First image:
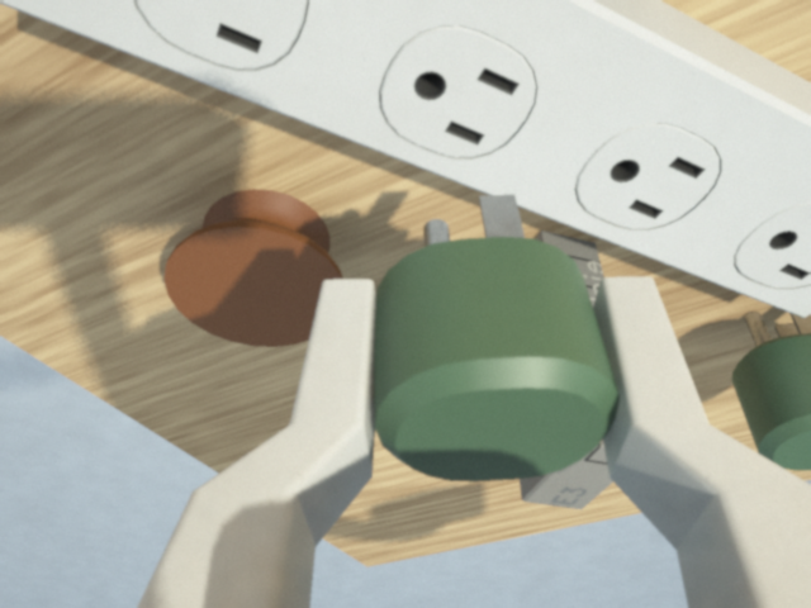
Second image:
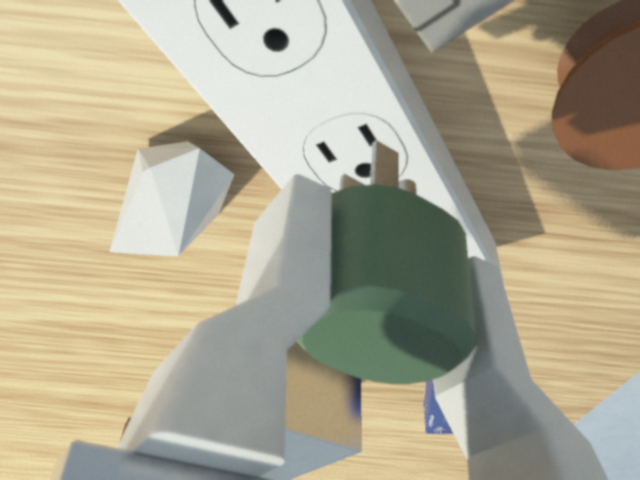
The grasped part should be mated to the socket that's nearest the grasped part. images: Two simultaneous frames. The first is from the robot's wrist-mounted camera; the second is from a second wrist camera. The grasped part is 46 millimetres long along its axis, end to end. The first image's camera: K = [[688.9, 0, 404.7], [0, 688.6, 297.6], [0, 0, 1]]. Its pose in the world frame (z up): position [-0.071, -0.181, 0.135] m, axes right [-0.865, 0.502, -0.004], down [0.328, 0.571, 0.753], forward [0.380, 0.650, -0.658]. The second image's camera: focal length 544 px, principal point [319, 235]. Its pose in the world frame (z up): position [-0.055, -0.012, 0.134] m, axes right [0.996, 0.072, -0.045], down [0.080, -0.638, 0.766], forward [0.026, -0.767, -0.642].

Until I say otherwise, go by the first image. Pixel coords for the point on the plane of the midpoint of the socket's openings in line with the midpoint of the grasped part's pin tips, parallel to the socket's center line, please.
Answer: [461, 159]

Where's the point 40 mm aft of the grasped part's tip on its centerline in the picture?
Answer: [493, 403]

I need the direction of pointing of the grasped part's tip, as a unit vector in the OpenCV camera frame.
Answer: [-0.04, -0.73, 0.69]

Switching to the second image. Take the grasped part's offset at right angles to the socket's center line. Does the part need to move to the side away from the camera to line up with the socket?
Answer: Yes

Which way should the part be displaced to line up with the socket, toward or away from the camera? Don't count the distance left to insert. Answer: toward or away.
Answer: away

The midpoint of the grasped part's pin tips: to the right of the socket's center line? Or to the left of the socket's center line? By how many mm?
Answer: Right, 8 mm

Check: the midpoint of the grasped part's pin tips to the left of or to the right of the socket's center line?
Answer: Right

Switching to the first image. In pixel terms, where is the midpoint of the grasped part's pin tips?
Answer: [467, 225]

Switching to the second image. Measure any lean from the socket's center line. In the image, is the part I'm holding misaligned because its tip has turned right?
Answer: Yes

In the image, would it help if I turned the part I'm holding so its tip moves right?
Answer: No

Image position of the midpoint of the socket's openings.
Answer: [355, 156]

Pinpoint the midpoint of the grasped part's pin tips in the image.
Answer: [386, 173]

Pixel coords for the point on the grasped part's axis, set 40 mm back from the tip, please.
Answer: [382, 322]

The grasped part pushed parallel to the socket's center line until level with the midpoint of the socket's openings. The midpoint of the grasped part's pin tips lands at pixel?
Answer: [384, 120]

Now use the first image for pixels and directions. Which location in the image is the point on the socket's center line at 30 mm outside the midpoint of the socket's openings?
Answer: [466, 202]

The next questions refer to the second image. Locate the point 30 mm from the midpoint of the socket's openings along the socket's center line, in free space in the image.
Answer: [355, 240]

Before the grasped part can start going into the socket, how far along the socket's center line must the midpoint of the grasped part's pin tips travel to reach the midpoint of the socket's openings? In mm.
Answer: 20 mm

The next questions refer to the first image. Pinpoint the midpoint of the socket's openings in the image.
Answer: [457, 98]

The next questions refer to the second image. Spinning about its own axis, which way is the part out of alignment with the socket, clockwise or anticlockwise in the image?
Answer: It's out anticlockwise.

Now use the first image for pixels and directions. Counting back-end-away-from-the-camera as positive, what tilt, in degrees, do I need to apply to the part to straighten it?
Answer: 2 degrees

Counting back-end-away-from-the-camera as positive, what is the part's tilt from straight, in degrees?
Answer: -2 degrees
